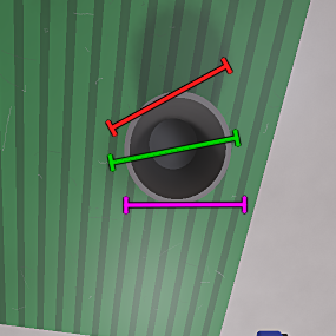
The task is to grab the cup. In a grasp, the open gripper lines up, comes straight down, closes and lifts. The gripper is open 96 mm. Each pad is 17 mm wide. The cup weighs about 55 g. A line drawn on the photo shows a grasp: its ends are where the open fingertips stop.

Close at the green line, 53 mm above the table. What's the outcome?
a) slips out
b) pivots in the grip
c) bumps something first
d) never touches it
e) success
e
